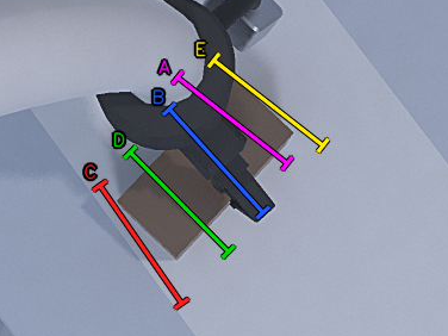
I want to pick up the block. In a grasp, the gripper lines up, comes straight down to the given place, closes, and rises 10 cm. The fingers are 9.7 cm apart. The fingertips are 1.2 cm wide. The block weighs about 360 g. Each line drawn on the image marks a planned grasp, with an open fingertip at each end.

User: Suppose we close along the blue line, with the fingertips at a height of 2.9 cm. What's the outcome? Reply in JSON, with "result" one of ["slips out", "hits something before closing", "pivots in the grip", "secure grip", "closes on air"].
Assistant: {"result": "secure grip"}
